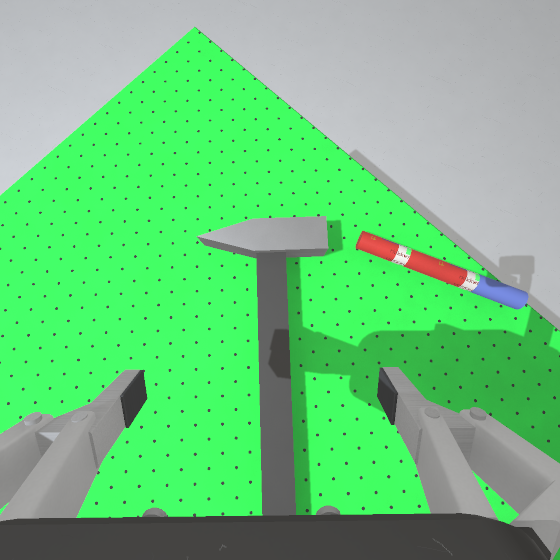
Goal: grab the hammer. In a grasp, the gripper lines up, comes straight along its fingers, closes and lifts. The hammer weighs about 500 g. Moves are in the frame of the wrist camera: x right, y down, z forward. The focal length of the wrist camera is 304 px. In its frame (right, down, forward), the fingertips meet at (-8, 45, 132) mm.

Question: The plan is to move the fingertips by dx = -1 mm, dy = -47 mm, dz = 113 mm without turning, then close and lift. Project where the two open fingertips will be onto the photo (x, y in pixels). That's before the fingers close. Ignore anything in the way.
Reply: (206, 277) and (331, 276)

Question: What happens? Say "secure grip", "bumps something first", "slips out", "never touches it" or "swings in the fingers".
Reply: secure grip
